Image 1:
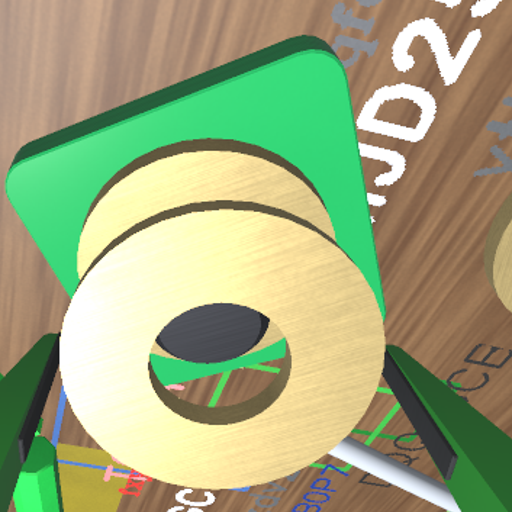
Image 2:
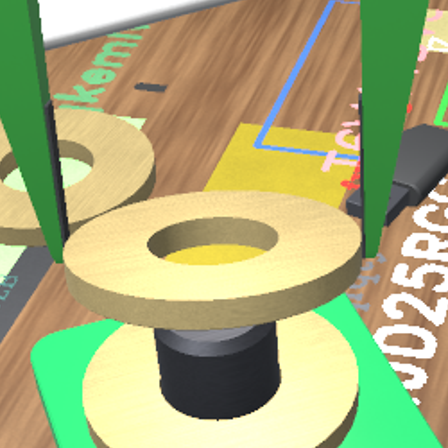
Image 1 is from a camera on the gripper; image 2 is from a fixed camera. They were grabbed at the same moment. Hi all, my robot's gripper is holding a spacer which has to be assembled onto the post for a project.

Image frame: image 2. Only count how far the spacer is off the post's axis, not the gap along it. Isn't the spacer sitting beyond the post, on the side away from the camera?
Yes
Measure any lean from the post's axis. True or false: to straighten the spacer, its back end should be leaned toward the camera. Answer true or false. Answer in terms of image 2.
true
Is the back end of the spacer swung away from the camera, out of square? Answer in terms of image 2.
Yes
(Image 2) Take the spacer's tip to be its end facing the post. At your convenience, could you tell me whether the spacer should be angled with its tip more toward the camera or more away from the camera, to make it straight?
Away
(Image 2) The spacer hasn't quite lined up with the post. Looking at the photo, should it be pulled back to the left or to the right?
It should be pulled back to the left.
